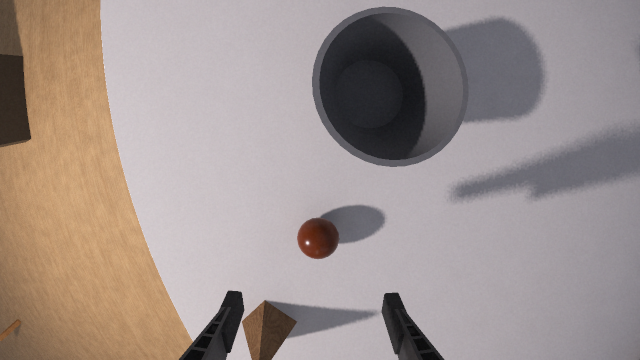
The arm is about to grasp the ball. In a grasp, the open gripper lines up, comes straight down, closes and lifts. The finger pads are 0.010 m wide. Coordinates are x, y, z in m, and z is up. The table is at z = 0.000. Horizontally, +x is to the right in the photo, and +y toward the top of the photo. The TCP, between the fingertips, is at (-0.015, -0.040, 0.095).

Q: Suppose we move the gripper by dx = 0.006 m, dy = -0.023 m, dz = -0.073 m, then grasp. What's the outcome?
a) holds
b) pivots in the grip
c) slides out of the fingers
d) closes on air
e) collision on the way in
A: d

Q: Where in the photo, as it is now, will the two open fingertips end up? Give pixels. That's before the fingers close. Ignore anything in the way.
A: (274, 269) and (367, 269)

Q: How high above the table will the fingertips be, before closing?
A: 0.022 m

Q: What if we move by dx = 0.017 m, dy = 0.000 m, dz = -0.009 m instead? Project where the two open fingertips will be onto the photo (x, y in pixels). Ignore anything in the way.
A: (277, 292) and (408, 290)

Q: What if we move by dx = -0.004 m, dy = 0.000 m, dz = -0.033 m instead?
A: (249, 268) and (365, 270)

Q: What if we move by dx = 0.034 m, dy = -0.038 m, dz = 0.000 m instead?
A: (311, 353) and (429, 345)

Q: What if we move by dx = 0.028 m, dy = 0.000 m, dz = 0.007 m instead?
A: (296, 311) and (436, 305)

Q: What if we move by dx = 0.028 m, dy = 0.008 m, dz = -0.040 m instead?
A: (301, 252) and (413, 251)

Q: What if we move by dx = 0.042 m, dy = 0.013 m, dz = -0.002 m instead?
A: (325, 280) and (458, 273)

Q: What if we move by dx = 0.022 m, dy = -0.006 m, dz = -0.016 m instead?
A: (289, 293) and (412, 290)
